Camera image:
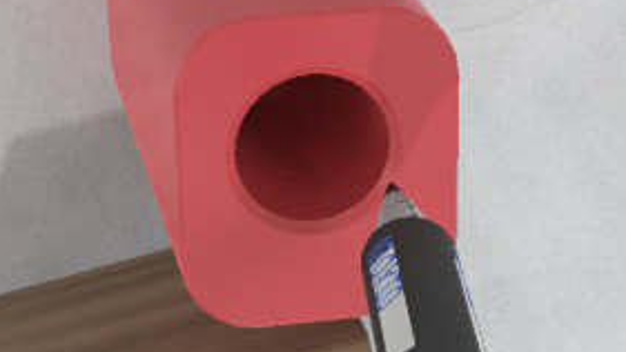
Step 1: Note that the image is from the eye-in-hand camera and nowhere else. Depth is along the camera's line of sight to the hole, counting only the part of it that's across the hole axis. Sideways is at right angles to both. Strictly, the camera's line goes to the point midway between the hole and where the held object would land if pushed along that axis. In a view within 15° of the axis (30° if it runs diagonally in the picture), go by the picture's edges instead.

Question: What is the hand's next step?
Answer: Swing the held part's back end 7 degrees right and 4 degrees away from the camera, pivoting on its leading end. Move the held part 5.4 mm left and 7.5 mm toward the camera. Then push it straight in.
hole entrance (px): x=315, y=152
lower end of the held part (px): x=391, y=186
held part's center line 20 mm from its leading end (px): x=409, y=262
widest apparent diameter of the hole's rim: 159 px
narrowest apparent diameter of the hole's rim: 144 px
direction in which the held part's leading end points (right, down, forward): [-0.14, -0.43, 0.89]
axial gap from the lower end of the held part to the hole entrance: 1.3 mm
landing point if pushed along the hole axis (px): x=388, y=182
